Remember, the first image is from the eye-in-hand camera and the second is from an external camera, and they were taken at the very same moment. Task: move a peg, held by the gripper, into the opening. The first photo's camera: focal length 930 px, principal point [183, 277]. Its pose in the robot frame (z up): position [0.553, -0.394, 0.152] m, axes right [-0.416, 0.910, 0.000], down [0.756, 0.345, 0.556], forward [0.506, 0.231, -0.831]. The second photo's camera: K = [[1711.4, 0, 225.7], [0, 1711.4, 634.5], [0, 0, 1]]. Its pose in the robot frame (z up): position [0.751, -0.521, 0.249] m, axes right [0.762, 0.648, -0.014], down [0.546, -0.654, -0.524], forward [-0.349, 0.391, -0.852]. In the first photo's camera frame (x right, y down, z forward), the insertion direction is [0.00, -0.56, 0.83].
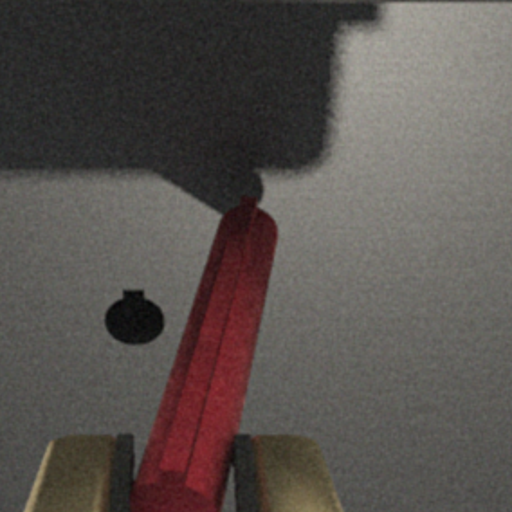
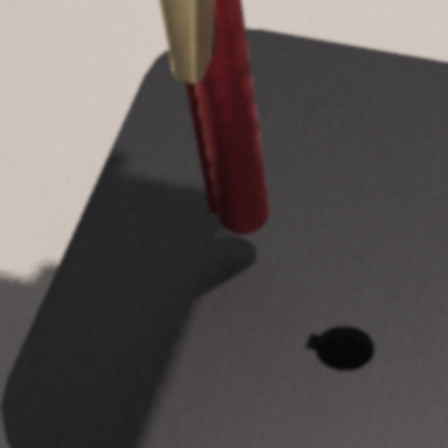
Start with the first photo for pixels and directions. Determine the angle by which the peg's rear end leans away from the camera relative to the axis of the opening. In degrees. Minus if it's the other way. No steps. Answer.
-2.4
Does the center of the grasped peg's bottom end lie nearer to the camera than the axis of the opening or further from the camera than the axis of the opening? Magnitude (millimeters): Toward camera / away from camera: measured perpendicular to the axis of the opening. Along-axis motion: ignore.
Nearer, 22.2 mm
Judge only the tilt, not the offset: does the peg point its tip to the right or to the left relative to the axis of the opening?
Right
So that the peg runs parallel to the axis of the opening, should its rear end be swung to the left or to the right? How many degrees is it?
Right, 10.5°
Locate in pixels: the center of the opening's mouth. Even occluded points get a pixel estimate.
[134, 321]
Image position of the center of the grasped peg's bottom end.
[247, 232]
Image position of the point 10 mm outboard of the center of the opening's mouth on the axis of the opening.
[131, 359]
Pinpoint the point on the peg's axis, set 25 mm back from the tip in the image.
[222, 330]
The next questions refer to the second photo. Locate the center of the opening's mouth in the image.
[344, 348]
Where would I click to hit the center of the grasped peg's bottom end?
[243, 212]
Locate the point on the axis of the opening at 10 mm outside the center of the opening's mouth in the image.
[347, 307]
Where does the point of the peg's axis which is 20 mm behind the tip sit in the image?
[232, 137]
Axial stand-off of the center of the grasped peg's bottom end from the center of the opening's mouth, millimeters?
8.9 mm
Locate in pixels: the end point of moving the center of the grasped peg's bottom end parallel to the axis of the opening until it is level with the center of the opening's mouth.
[244, 250]
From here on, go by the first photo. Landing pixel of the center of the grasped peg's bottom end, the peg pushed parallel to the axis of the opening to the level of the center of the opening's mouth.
[244, 202]
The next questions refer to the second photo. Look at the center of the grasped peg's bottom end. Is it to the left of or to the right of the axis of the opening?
Left
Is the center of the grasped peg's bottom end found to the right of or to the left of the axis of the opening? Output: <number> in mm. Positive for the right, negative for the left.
-17.7
